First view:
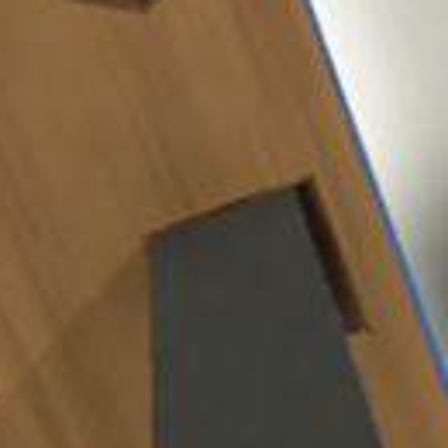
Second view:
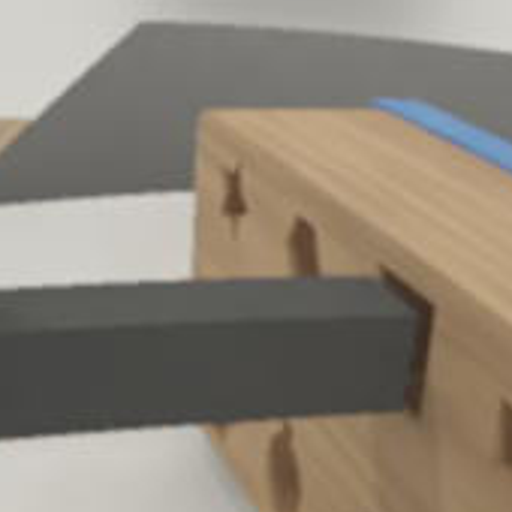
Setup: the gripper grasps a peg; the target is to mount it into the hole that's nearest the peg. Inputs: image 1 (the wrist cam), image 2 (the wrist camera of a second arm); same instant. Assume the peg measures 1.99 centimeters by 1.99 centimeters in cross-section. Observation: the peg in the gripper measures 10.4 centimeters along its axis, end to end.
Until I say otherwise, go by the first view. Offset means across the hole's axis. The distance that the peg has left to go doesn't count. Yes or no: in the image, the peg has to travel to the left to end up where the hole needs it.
No

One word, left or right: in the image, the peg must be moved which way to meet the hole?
right

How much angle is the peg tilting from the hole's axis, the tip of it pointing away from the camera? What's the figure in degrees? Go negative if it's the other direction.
0

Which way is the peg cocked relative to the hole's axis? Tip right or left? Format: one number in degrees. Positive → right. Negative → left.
-2

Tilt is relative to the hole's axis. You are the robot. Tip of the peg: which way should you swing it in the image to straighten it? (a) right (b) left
a

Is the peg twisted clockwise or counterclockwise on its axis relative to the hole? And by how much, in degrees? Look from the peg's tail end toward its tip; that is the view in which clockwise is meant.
clockwise, 1 degree

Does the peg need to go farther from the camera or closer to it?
Farther from the camera, by 2 mm.

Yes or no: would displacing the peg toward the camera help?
No
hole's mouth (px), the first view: [257, 288]
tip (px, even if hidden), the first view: [246, 278]
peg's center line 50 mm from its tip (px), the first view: [274, 420]
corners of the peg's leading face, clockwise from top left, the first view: [157, 239], [287, 192], [332, 315], [205, 361]
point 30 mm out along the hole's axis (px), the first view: [265, 367]
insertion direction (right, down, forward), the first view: [-0.06, -0.38, 0.92]
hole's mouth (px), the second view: [397, 342]
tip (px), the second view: [390, 342]
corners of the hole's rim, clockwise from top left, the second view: [379, 266], [433, 308], [416, 422], [366, 371]
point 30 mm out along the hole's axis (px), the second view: [248, 352]
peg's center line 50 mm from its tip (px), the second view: [136, 353]
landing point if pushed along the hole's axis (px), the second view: [392, 342]
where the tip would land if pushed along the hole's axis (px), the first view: [245, 277]

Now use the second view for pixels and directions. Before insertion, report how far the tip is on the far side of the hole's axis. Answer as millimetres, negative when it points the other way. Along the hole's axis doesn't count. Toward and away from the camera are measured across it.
2

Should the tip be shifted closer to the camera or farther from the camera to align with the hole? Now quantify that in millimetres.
closer, 2 mm

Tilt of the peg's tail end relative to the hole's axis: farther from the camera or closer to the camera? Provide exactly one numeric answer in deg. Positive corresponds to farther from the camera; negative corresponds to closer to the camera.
-1
